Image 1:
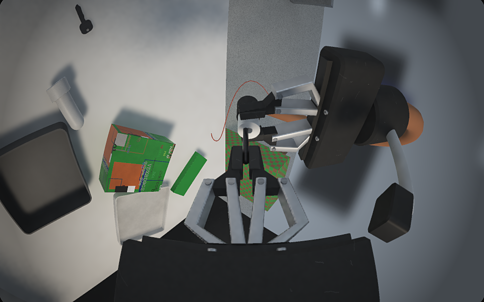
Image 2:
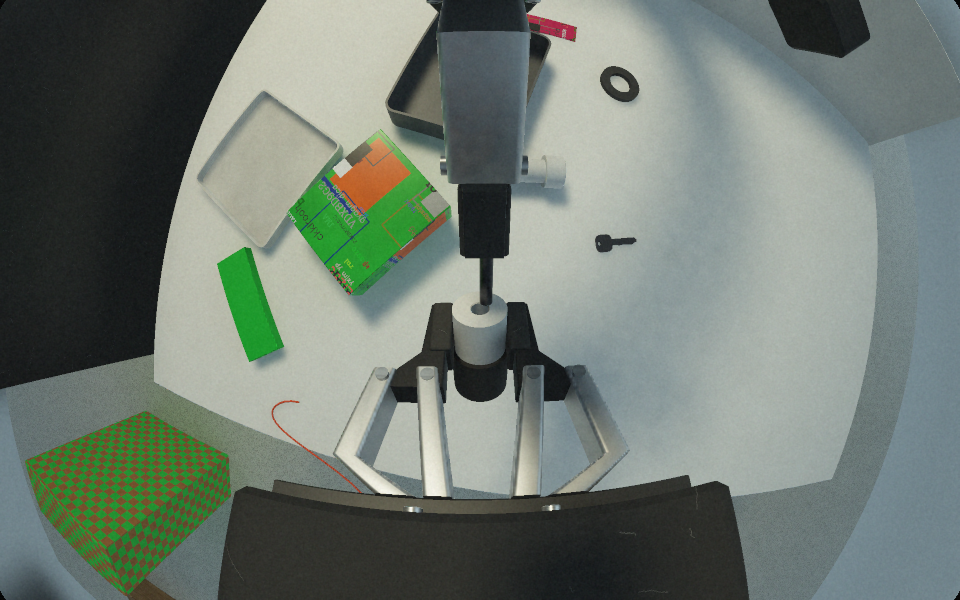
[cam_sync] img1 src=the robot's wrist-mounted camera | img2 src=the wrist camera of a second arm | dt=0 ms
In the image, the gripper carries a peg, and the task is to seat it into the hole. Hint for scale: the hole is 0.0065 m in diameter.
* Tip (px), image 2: (485, 303)
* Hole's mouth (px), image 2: (479, 308)

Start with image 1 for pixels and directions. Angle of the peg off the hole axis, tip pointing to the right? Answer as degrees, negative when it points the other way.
0
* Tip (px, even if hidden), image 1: (245, 129)
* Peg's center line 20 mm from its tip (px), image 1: (245, 145)
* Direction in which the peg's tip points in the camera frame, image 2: [0.00, 0.78, 0.62]

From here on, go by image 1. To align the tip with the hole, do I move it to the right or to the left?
Right
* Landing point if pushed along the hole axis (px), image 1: (245, 129)
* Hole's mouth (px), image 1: (248, 130)
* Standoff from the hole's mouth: 0 mm
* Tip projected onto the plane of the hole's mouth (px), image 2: (485, 303)
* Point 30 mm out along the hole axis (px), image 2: (478, 234)
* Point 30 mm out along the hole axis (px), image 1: (249, 157)

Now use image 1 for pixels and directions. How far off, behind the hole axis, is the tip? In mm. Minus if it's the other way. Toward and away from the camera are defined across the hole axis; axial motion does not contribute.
-2
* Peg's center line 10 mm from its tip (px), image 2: (486, 280)
